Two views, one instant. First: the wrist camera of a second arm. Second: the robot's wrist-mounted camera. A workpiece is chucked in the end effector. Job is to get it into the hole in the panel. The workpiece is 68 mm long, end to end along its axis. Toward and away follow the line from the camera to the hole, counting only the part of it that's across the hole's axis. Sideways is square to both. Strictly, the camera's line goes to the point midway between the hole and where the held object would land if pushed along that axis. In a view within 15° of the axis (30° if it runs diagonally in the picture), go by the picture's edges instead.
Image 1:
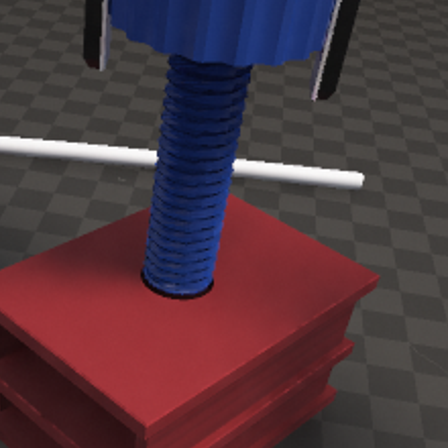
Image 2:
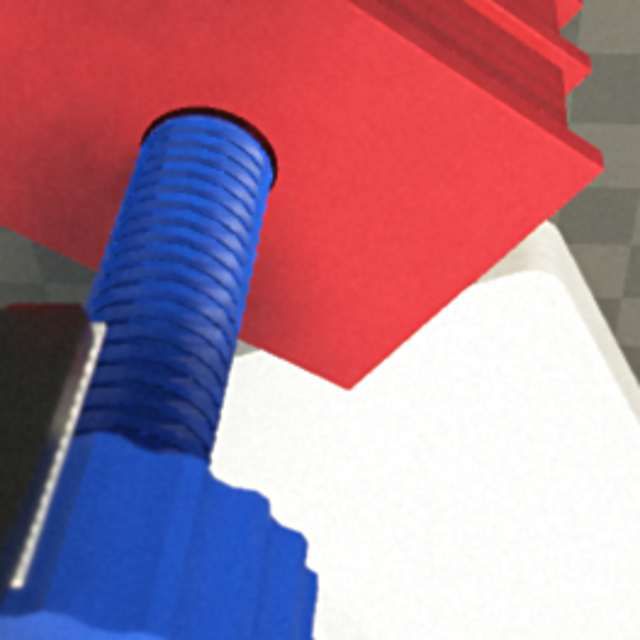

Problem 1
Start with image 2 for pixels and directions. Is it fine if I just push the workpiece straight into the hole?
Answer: Yes. It's lined up and straight, so push it straight in.
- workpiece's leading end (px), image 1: (177, 275)
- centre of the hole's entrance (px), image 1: (177, 277)
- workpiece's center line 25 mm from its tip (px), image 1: (193, 173)
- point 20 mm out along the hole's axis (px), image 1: (189, 197)
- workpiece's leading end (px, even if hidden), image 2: (206, 164)
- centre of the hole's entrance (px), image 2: (209, 161)
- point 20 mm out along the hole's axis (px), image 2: (176, 280)
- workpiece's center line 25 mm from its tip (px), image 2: (164, 318)
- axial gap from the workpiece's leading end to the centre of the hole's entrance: 0.4 mm
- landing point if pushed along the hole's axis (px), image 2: (207, 162)
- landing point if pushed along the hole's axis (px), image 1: (177, 277)
